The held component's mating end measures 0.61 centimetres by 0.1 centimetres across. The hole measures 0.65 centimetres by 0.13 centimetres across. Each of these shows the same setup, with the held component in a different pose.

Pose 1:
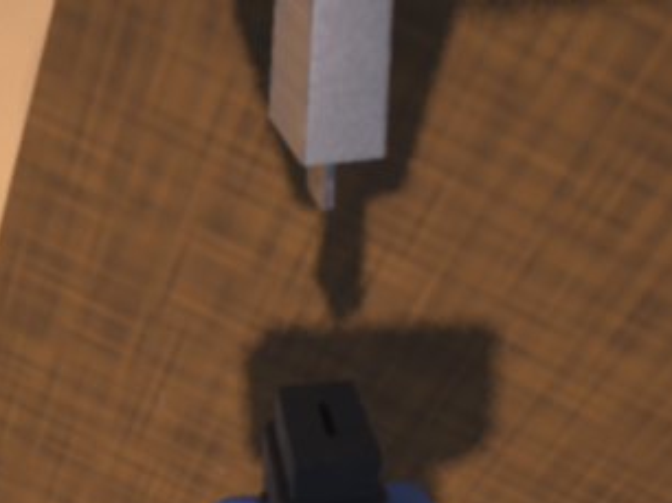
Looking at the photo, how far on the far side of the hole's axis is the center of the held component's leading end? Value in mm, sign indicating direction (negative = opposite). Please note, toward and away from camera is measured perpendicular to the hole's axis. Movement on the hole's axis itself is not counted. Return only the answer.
-3.4
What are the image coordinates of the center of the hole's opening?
(327, 419)
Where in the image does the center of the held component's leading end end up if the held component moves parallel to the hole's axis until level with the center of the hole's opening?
(301, 435)

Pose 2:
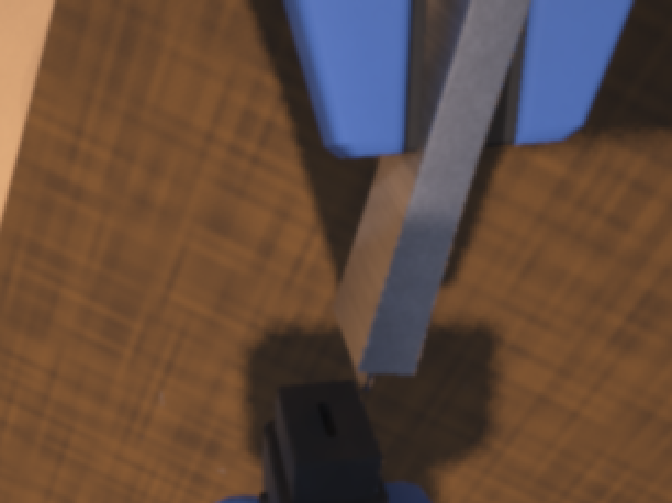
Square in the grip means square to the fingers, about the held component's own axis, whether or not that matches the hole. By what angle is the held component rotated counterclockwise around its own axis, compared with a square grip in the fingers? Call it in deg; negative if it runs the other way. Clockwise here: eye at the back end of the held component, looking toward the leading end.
0.0
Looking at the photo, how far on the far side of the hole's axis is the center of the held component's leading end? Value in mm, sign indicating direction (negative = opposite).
4.5
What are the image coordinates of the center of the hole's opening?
(327, 419)
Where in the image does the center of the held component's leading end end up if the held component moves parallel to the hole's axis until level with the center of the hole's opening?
(357, 398)

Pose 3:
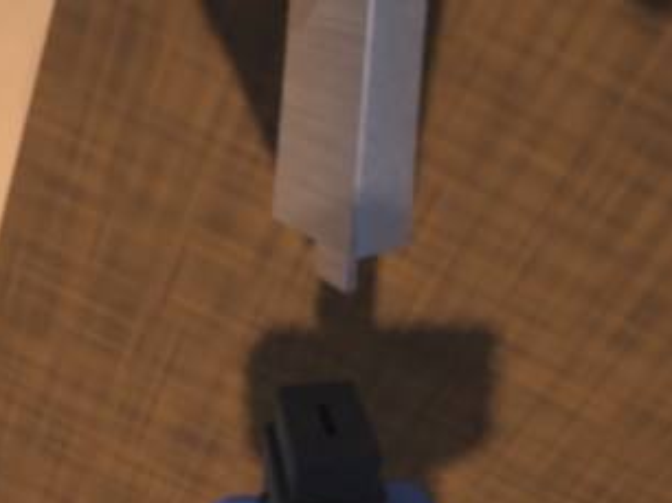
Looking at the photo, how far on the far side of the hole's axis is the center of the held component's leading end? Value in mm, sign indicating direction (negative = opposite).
-1.6
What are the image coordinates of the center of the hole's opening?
(327, 419)
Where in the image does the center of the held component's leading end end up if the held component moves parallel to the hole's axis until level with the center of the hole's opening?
(319, 427)

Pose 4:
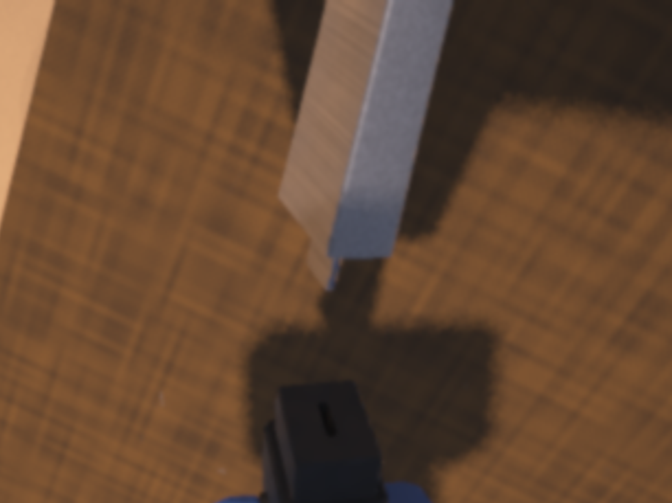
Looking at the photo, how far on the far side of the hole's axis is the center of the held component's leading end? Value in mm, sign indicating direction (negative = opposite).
-1.0
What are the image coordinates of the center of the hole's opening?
(327, 419)
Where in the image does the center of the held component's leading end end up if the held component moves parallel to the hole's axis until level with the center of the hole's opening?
(307, 423)

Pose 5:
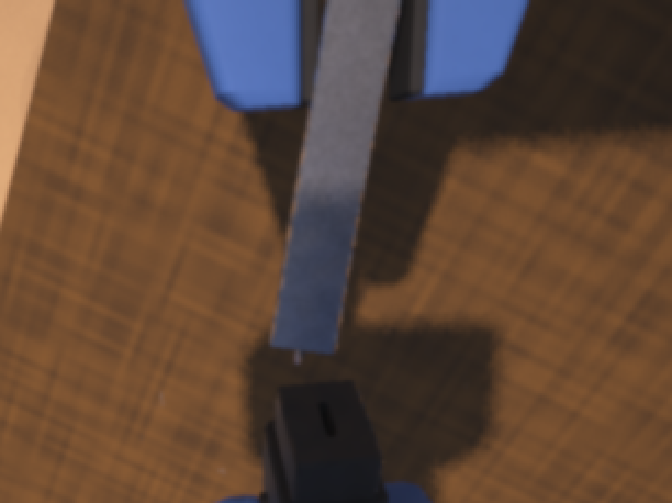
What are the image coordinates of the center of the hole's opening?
(327, 419)
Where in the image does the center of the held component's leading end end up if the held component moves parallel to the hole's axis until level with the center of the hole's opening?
(295, 417)
